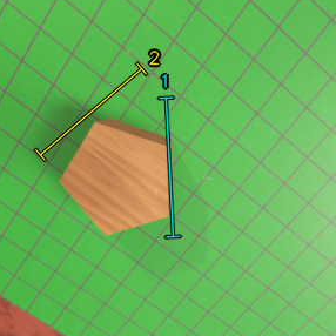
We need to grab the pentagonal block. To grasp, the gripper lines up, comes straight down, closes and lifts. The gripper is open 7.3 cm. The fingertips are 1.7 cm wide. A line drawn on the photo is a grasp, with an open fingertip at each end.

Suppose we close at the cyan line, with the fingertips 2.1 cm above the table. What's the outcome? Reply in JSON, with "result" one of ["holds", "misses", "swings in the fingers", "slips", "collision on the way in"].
{"result": "holds"}
